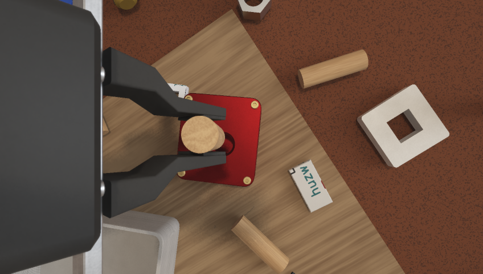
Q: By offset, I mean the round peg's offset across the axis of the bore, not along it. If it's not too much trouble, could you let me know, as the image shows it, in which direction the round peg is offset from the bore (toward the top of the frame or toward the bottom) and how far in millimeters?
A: Toward the top of the frame, 5 mm
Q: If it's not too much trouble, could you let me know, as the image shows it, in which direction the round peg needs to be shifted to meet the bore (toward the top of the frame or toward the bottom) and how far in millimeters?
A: Toward the bottom of the frame, 5 mm
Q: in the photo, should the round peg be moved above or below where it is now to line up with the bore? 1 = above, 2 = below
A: 2
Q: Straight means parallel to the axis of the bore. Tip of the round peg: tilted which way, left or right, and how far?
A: 6° to the left
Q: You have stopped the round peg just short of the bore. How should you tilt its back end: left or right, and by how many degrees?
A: Left, 6°
